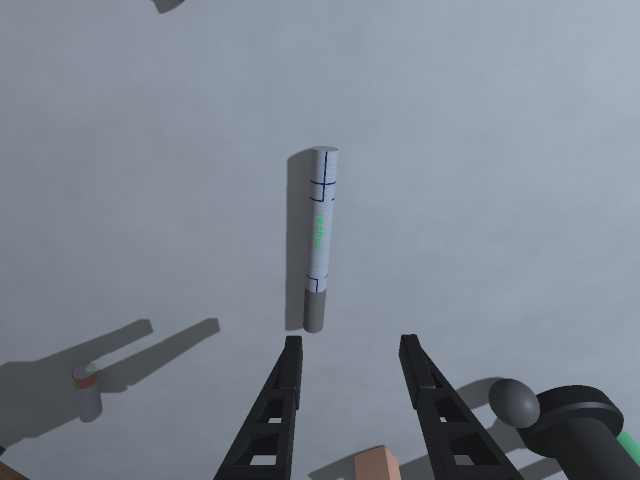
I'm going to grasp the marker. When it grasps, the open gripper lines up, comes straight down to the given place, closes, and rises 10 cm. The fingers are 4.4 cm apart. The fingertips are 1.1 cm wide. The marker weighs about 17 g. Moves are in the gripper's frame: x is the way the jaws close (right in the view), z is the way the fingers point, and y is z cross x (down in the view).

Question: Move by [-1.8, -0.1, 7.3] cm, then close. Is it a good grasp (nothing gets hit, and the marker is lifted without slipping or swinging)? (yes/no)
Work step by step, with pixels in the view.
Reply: Open fingertips: [282, 260] and [347, 259]
Their height above the table: 1.8 cm
Way in: clear.
Between the pads: nothing. They close 0.2 cm short of it.
Answer: no

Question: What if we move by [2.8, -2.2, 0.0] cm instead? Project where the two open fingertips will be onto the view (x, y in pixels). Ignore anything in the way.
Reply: [366, 306] and [472, 305]

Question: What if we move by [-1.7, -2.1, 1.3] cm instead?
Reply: [264, 290] and [360, 289]
